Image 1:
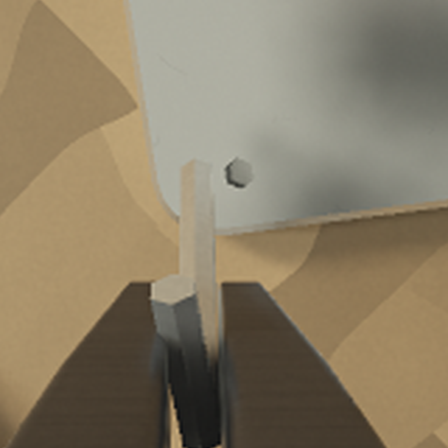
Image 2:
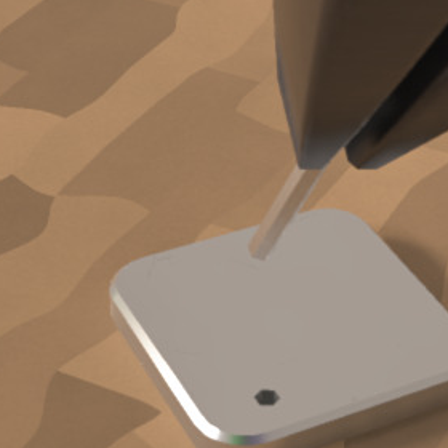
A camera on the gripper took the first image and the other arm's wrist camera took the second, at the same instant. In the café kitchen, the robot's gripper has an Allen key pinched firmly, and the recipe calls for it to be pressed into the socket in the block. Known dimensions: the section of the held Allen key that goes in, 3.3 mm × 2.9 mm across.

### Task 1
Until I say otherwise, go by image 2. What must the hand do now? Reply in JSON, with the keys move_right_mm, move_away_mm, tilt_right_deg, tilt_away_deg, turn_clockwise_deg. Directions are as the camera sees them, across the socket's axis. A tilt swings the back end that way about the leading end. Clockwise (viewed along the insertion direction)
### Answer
{"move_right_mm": 1.2, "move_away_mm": -1.9, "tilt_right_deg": -17, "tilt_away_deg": 23, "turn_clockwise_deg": -3}
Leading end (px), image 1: [196, 172]
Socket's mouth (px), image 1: [238, 173]
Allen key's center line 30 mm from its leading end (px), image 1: [198, 380]
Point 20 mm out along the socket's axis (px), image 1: [209, 191]
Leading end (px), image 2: [259, 250]
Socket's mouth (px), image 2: [267, 397]
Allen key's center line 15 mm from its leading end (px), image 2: [296, 189]
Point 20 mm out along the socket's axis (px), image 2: [268, 283]
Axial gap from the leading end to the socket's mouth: 23.8 mm
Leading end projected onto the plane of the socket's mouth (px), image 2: [258, 388]
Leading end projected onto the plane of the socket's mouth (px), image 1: [234, 154]

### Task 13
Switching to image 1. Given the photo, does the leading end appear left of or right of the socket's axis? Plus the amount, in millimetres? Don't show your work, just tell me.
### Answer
Left, 0.6 mm
